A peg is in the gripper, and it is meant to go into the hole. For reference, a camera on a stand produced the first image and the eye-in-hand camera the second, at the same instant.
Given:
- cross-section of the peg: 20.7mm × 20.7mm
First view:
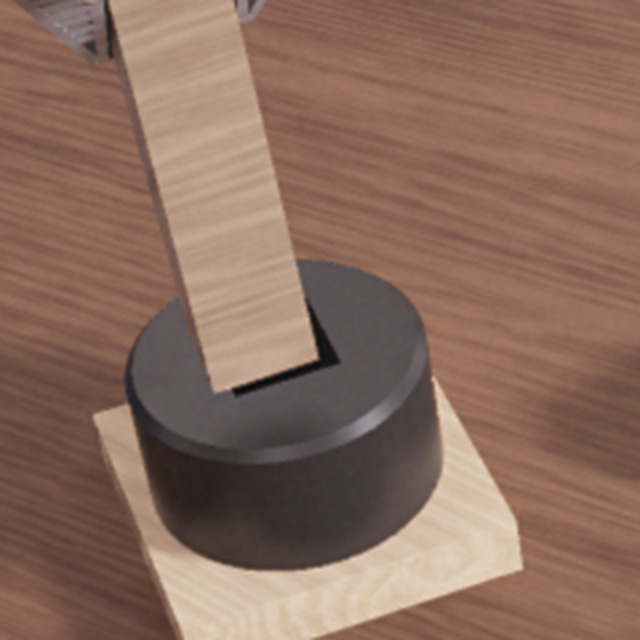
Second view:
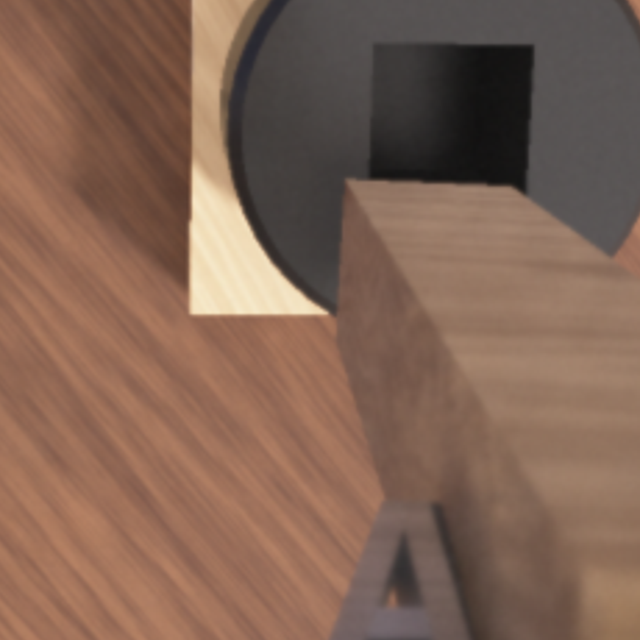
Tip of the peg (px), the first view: [252, 345]
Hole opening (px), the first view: [272, 347]
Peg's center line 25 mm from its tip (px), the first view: [227, 246]
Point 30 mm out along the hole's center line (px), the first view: [248, 230]
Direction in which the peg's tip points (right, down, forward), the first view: [0.21, 0.75, 0.63]
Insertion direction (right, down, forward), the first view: [0.17, 0.76, 0.63]
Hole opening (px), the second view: [450, 124]
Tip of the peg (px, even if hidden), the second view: [421, 263]
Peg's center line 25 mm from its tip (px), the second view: [460, 318]
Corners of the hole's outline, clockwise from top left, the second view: [373, 42], [534, 44], [526, 204], [367, 203]
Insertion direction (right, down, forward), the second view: [-0.05, -0.16, 0.99]
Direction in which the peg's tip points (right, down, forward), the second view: [-0.01, -0.16, 0.99]
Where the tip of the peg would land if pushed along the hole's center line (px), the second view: [399, 237]
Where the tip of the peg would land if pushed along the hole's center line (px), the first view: [264, 404]
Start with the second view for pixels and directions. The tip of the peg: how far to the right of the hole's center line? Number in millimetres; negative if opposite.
-6.7
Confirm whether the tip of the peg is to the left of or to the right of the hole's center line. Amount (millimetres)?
6.7 mm left
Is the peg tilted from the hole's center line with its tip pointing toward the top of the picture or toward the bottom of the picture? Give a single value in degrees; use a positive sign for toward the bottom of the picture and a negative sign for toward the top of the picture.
0
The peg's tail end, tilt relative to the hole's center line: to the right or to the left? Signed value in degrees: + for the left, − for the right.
+2
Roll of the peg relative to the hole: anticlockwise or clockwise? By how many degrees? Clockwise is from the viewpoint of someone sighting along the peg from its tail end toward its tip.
2 degrees clockwise
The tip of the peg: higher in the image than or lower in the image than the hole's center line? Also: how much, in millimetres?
15.6 mm lower
